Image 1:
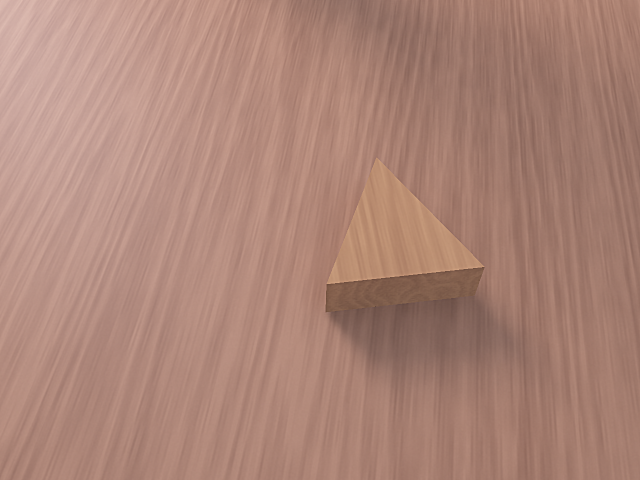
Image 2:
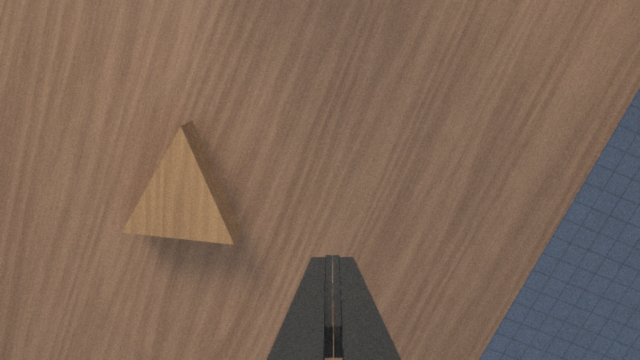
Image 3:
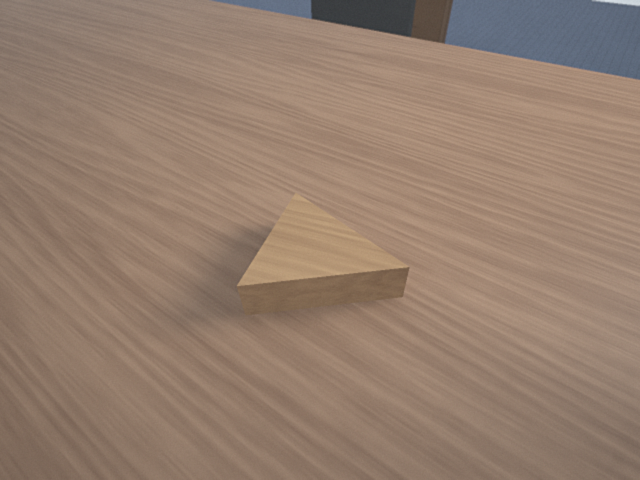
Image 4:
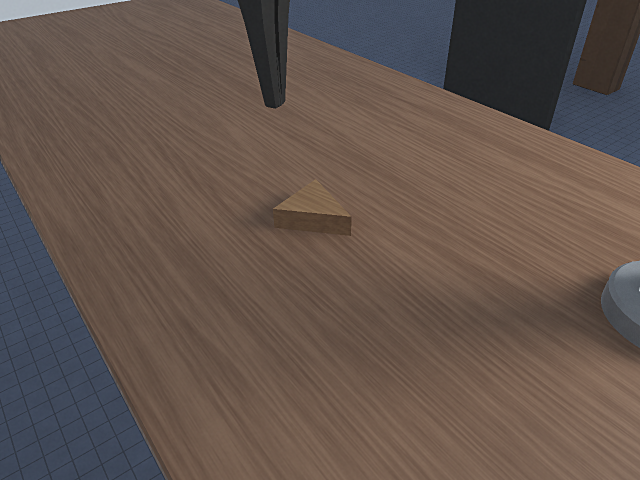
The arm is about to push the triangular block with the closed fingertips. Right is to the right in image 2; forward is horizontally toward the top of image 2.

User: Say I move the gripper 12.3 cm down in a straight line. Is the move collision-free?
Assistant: Yes
